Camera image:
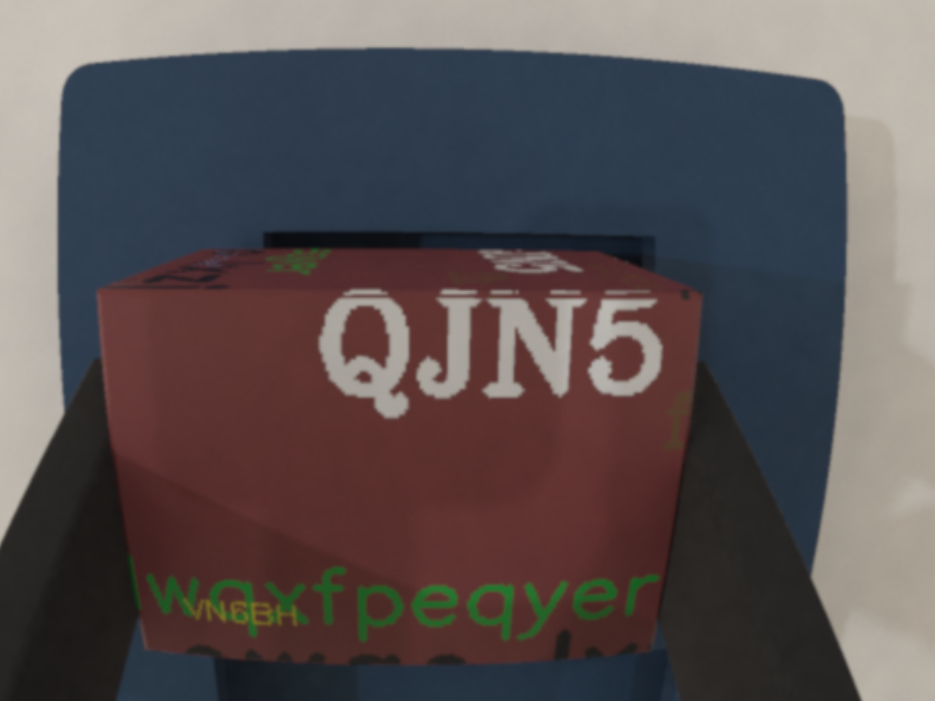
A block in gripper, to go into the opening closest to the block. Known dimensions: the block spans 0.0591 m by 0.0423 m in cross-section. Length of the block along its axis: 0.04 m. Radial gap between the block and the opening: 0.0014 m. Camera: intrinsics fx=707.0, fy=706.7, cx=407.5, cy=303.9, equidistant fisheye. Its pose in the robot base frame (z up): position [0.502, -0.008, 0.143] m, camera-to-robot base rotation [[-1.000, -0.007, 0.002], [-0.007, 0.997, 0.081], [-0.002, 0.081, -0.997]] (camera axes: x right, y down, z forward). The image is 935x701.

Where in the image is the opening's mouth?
(461, 377)

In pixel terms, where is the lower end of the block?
(399, 387)

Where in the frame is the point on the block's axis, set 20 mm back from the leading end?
(399, 433)

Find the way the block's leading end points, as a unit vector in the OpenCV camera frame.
[-0.01, -0.17, 0.98]

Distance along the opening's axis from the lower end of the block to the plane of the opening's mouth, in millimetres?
Can't tell exactly from nearly end-on: roughly 0 to 5 mm. A look from the side would help.

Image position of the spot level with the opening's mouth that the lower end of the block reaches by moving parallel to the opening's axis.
(399, 384)

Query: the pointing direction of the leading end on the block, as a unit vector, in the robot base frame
[0.01, -0.09, -1.00]

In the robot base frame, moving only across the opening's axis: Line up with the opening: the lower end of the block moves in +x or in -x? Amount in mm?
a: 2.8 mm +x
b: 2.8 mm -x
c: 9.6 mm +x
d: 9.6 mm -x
d

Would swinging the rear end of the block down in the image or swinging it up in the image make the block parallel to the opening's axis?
Up

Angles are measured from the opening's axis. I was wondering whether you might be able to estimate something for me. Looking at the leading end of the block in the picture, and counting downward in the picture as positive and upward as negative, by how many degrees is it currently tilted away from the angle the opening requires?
-5.4°

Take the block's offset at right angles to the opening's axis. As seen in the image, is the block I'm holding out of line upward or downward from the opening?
downward

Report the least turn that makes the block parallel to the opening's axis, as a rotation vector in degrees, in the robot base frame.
[5, 1, 0]

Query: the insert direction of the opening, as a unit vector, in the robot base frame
[0.00, 0.00, -1.00]
